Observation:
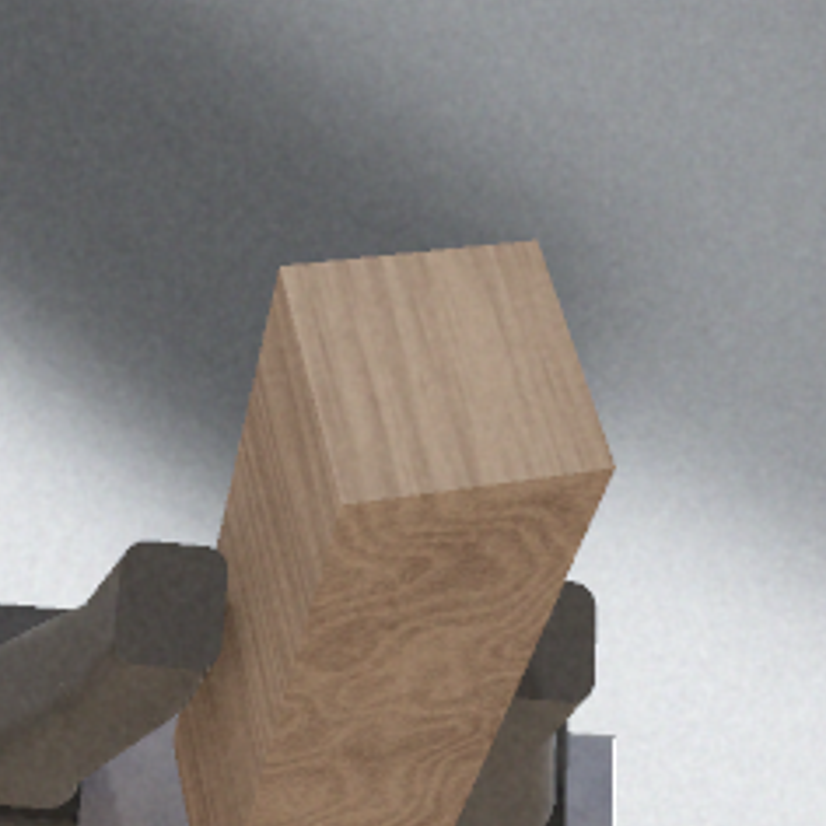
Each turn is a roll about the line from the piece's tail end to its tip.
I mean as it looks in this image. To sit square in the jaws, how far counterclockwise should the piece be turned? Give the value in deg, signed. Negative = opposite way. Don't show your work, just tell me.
-14

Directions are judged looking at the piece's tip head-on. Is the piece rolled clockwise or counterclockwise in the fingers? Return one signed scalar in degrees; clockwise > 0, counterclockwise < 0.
-14

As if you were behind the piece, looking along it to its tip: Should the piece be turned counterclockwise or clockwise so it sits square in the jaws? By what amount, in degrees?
14 degrees counterclockwise

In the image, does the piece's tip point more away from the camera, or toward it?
Toward
